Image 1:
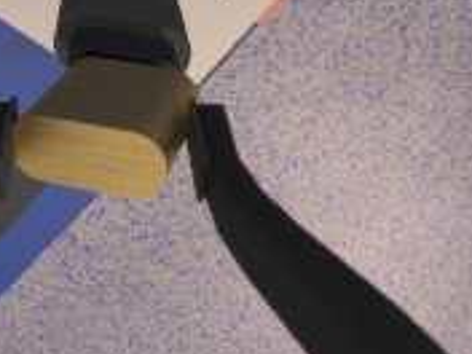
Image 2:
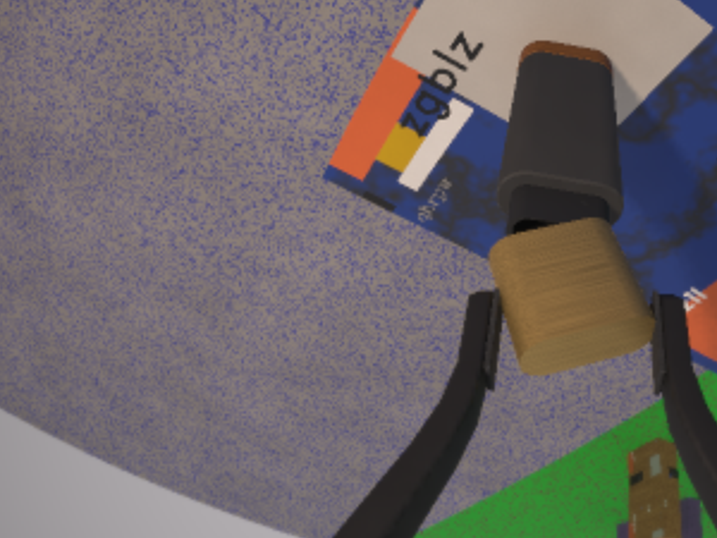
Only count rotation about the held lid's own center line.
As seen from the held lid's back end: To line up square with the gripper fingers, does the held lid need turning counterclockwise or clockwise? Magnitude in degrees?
1 deg counterclockwise

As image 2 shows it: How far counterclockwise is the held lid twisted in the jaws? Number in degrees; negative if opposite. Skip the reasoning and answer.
-1

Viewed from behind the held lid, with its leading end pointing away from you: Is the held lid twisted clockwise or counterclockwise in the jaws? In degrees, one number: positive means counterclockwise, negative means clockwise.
-1

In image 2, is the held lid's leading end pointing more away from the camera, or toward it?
away
